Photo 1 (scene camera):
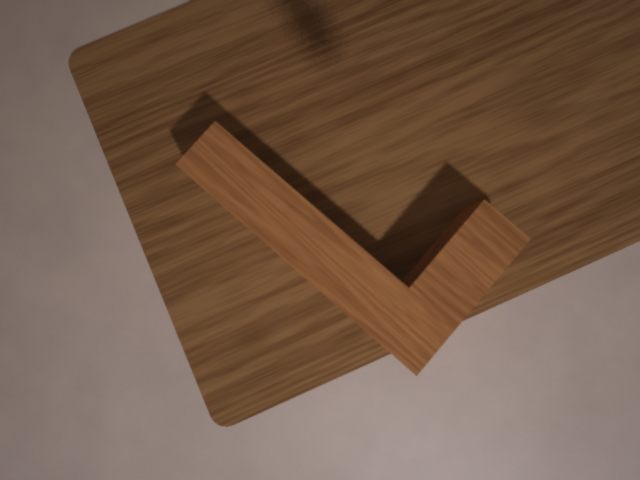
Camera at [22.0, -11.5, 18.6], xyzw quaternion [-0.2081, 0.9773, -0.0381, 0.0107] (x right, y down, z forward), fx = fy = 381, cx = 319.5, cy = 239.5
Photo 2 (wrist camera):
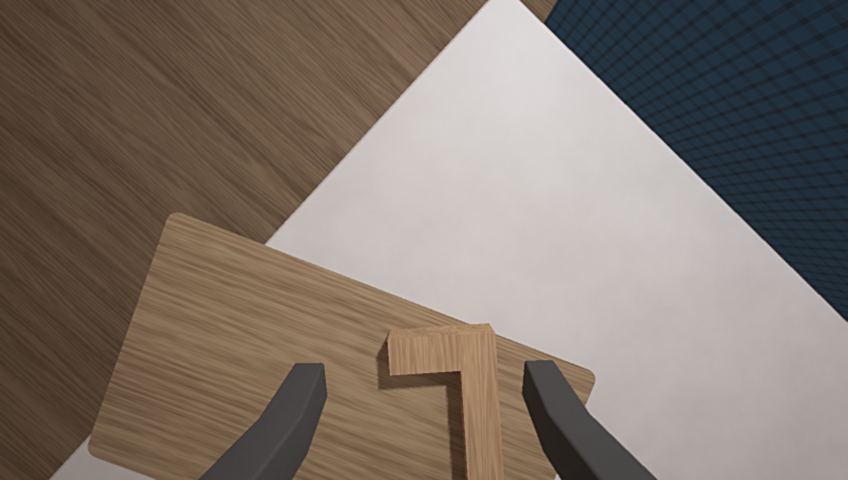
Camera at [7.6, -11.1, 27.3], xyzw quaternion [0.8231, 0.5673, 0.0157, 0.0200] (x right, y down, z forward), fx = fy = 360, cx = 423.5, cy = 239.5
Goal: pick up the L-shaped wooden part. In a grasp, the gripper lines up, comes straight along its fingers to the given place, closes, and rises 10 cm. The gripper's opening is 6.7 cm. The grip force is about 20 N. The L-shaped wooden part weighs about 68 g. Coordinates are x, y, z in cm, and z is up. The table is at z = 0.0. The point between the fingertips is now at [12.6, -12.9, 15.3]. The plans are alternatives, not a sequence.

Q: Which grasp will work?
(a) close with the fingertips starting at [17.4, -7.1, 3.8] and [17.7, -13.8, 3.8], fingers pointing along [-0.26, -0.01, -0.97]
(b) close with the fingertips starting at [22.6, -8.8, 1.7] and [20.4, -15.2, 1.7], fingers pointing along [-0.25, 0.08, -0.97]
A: (b)

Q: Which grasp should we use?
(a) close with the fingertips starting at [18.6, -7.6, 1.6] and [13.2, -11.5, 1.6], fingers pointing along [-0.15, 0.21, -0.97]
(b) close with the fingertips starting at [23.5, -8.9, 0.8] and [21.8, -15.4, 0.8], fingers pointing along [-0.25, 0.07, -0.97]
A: (b)

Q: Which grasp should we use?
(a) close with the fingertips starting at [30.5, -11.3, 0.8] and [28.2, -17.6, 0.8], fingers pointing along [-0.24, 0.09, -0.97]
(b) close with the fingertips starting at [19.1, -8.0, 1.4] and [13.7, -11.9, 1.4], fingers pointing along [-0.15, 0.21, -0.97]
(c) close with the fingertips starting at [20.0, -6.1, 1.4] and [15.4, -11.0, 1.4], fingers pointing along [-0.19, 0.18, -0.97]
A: (a)

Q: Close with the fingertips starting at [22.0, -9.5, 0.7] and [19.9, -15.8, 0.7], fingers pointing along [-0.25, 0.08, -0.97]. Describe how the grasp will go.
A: It's held firmly, and lifts cleanly.

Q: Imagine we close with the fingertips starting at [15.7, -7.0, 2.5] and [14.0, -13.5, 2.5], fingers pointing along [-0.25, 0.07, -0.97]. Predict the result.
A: The fingers miss it, and close on air.

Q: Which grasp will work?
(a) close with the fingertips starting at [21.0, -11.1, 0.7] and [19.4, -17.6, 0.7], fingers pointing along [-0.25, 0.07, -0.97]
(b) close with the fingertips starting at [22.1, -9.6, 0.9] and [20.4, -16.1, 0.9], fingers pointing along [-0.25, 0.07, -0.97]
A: (b)
